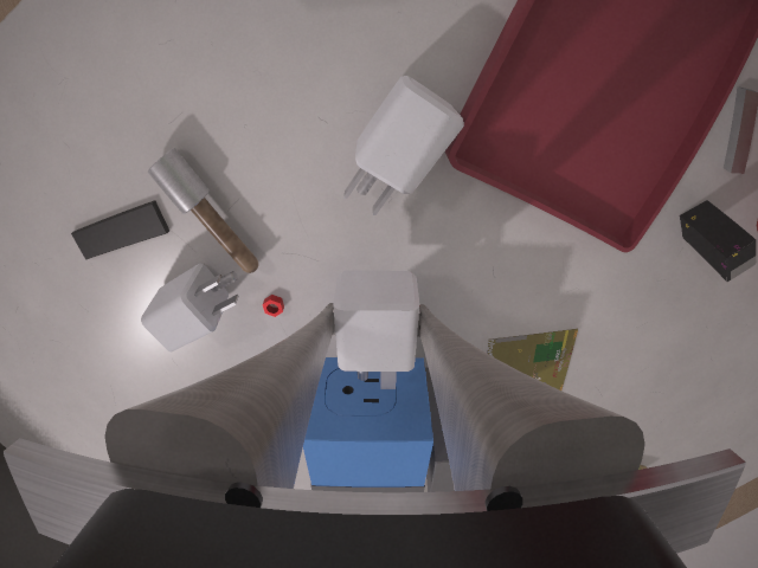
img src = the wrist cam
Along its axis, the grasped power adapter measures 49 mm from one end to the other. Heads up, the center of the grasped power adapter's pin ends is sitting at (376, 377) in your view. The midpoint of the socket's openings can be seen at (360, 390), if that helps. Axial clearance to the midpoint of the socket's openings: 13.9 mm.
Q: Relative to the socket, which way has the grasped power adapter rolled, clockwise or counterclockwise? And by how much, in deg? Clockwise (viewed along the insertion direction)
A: Clockwise, 0.8°

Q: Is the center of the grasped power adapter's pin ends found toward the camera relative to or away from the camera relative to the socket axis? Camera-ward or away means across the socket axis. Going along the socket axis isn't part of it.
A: Toward

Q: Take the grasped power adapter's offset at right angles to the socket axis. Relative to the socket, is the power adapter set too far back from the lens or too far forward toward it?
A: Too far forward toward the lens, 5 mm.

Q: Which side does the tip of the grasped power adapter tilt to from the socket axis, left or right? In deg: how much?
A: Right, 0.4°

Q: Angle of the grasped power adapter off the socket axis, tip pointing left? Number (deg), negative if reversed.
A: -0.4
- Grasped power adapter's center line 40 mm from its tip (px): (376, 305)
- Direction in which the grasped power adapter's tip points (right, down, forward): [-0.01, 0.83, 0.56]
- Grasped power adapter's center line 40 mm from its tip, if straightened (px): (377, 306)
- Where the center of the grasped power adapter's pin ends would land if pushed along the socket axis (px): (375, 397)
